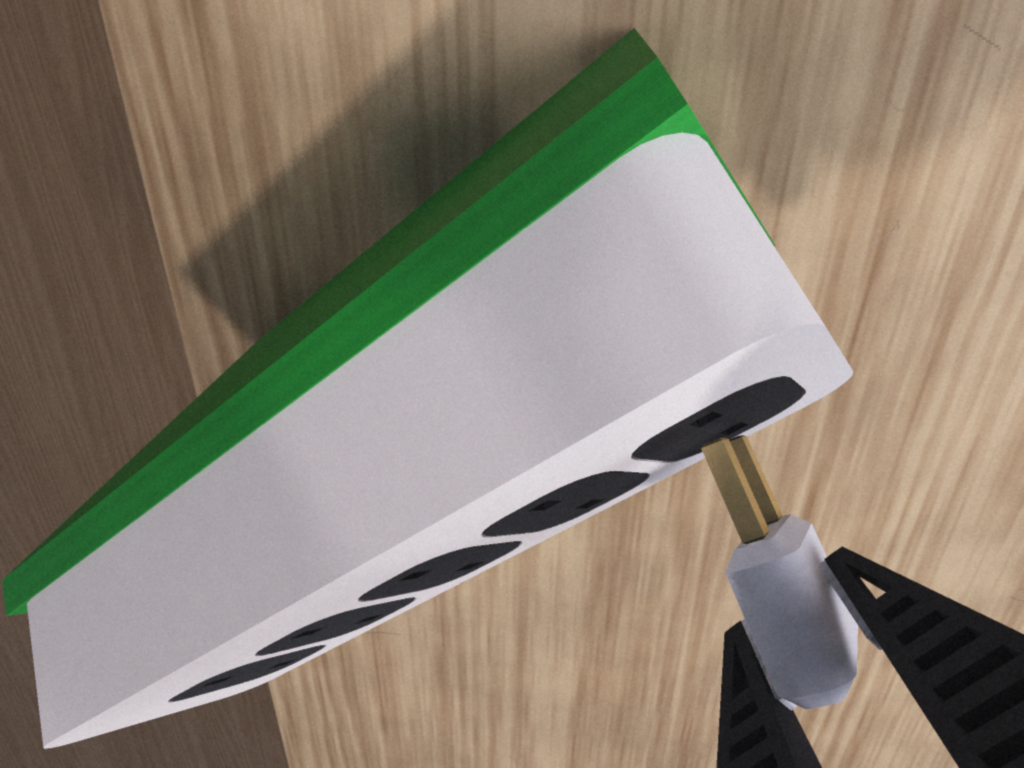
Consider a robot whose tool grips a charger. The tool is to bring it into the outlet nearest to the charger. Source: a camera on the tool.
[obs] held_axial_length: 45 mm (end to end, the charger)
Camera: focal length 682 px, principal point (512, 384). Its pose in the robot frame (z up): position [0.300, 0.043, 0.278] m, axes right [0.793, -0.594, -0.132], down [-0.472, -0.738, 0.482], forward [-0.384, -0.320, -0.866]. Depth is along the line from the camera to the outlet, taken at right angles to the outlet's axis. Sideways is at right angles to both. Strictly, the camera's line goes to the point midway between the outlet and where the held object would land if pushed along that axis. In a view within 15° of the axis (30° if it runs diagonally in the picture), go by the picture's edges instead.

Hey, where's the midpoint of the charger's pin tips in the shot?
(724, 439)
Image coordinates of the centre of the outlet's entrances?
(721, 424)
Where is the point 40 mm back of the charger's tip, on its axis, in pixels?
(815, 643)
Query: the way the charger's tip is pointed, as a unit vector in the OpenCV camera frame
[-0.34, -0.91, 0.22]
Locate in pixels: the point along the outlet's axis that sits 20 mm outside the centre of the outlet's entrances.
(771, 517)
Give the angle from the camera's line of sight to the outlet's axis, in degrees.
79.3°
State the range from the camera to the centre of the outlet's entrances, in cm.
14.2 cm
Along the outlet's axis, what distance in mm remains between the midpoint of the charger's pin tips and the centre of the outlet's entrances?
3 mm
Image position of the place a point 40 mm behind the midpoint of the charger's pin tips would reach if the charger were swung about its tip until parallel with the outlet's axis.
(834, 642)
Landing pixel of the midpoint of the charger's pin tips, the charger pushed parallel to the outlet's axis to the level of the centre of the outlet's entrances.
(716, 424)
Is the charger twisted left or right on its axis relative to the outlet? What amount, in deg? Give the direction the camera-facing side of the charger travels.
right, 1.3°
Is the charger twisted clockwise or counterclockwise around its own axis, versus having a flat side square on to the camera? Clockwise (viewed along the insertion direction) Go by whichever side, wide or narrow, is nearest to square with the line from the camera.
counterclockwise
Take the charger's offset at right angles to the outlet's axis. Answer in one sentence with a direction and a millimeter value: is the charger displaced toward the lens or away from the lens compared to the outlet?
It is displaced 2 mm toward the lens.
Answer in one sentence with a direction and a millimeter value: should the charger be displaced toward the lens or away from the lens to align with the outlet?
It should be displaced 2 mm away from the lens.
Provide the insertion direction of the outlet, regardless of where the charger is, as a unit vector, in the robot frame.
[-0.02, 0.74, -0.68]
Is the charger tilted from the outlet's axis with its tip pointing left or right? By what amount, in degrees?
right, 4.4°
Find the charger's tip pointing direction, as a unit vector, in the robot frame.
[0.07, 0.81, -0.59]
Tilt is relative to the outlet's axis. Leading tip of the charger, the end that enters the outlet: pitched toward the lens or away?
Toward the lens
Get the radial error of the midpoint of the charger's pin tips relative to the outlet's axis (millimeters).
2 mm
